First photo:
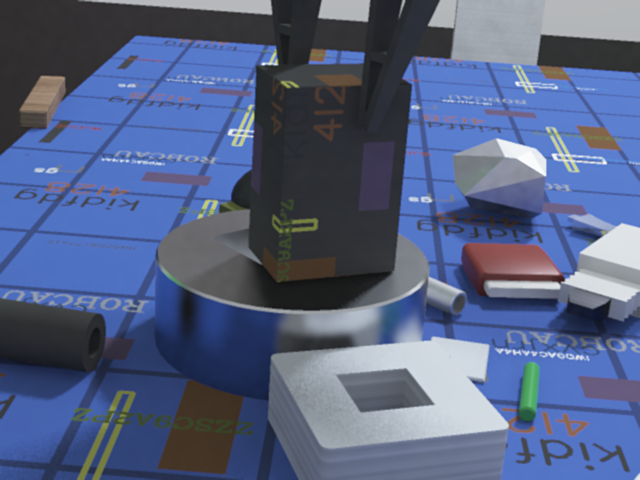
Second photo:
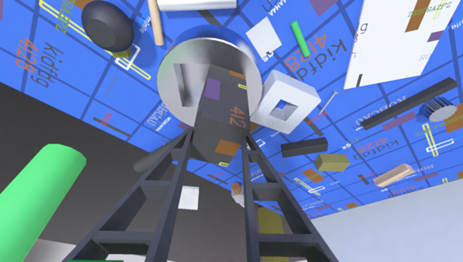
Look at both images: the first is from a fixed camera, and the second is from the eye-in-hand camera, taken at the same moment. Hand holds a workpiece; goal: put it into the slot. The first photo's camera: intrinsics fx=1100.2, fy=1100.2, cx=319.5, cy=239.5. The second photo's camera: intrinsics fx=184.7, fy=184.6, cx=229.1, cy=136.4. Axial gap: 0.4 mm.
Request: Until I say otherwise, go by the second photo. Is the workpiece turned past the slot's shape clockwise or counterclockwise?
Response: clockwise

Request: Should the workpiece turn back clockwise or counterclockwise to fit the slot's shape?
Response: counterclockwise

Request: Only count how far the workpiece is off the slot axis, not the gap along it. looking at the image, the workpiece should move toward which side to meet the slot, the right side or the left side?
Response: the left side

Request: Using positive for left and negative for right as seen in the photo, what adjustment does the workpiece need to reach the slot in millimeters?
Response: +20.9 mm

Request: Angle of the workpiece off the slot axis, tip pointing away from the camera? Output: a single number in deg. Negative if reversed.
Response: 0

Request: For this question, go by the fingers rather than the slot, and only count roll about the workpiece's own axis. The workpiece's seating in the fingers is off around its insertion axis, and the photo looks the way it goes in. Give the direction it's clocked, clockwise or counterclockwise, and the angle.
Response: clockwise, 19°
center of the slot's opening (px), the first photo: (285, 239)
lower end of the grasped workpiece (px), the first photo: (320, 259)
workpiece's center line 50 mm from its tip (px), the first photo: (330, 111)
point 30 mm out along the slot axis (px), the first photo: (290, 155)
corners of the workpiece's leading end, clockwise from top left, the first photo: (248, 248), (359, 239), (394, 271), (276, 282)
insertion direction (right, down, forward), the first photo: [-0.06, 0.93, 0.36]
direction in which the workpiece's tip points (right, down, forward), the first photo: [-0.06, 0.93, 0.36]
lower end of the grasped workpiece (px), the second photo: (220, 90)
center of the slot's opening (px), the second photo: (195, 87)
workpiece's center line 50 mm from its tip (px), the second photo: (217, 131)
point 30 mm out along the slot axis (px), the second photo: (190, 109)
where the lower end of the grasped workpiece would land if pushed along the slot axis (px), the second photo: (220, 90)
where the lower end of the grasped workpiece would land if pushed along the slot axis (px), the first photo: (320, 260)
